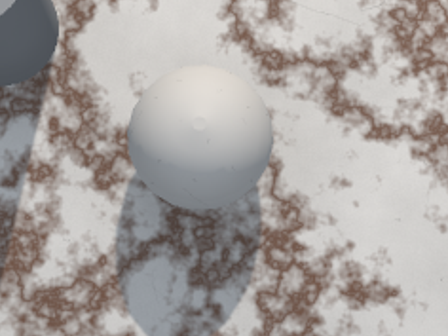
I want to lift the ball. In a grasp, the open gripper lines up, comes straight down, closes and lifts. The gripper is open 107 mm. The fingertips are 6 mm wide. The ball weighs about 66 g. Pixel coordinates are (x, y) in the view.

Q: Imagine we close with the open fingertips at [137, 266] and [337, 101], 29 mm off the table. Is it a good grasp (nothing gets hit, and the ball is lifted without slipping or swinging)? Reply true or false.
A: false
